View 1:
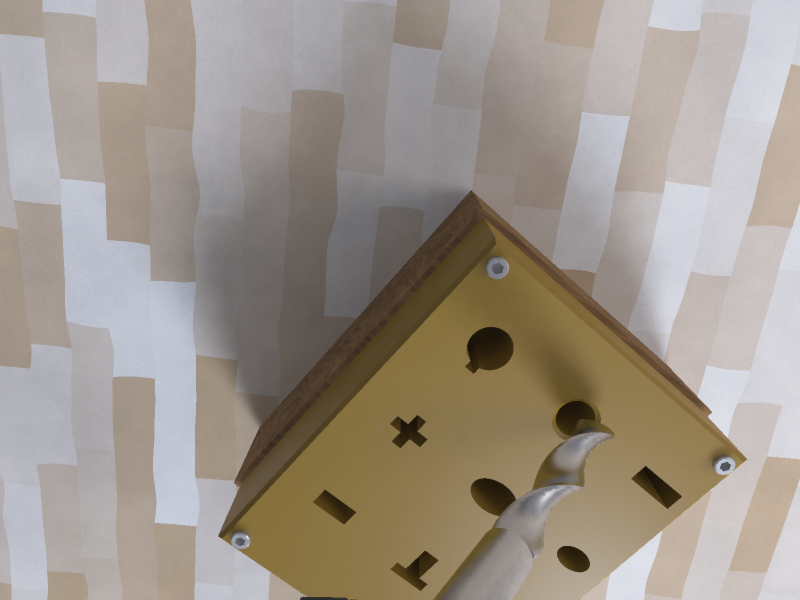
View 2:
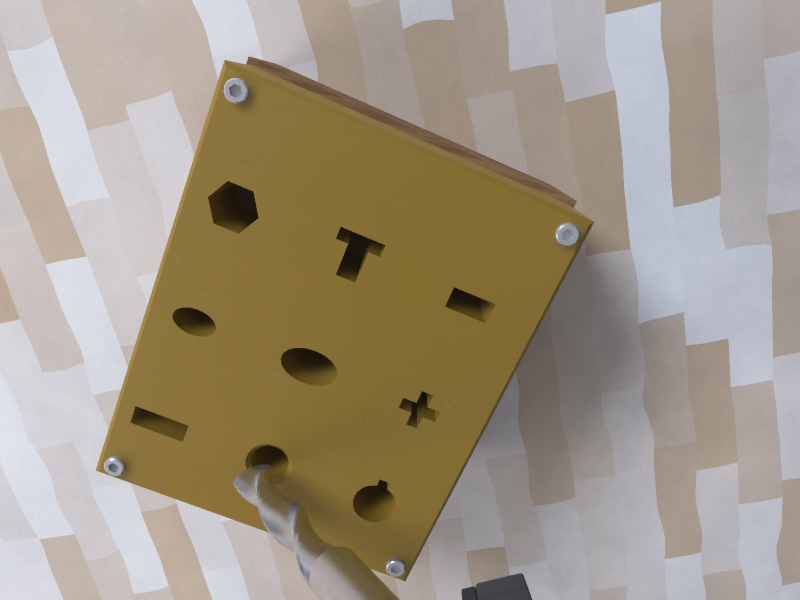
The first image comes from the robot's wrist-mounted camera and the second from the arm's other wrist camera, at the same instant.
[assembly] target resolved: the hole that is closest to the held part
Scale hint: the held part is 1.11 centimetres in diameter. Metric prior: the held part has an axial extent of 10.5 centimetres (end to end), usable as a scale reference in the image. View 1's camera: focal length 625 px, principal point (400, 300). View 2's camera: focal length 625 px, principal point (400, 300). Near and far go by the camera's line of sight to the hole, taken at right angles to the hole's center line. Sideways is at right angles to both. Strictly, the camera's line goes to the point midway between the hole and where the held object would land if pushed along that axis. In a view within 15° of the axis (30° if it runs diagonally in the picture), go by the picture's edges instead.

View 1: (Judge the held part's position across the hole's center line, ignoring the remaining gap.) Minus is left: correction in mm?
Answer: -3.4 mm
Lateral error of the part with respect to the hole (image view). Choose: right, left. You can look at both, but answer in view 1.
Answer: Right
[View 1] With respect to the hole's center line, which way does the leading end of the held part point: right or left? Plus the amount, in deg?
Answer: 28° right
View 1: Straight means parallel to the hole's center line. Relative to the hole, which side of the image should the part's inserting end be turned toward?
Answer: Left
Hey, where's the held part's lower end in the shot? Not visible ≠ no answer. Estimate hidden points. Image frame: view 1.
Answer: (595, 429)
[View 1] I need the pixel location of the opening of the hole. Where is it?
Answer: (576, 420)
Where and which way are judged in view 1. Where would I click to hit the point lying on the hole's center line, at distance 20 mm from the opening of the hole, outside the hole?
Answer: (596, 459)
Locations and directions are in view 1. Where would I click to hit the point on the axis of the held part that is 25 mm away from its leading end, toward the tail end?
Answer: (564, 472)
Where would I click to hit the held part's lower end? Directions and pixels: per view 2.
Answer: (251, 475)
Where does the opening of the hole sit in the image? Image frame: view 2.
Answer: (268, 464)
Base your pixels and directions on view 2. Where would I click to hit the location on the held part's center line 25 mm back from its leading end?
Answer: (280, 509)
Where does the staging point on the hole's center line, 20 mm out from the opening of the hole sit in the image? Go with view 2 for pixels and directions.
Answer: (252, 506)
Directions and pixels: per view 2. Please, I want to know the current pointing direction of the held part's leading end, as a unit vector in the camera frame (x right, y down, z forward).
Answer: [-0.49, -0.10, 0.86]
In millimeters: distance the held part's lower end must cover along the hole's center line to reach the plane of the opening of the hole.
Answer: 4.2 mm
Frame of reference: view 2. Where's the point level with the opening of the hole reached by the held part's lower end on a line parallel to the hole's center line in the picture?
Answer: (255, 467)
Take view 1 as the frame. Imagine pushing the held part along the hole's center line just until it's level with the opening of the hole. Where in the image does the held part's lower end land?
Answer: (590, 421)
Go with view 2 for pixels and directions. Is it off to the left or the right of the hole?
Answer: left
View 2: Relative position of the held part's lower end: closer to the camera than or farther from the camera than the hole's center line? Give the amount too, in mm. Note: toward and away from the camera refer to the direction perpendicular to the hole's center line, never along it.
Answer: 2.4 mm farther
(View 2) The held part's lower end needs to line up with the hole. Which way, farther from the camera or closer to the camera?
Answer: closer
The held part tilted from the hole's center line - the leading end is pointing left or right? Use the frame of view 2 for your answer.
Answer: left
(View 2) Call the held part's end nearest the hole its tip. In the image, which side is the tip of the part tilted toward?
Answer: Left
